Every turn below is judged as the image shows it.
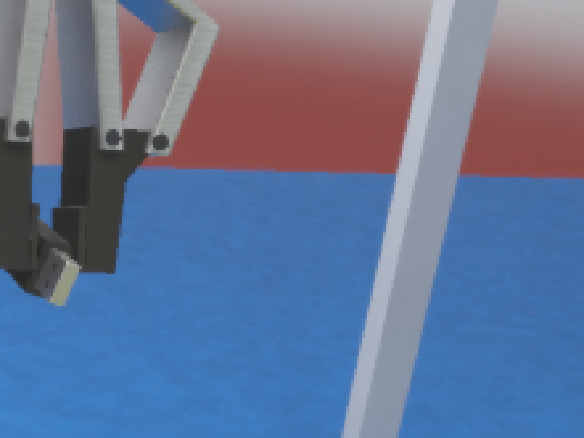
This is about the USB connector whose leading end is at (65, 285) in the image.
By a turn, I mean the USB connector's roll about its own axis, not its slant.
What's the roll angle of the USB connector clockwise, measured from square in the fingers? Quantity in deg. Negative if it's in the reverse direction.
+15
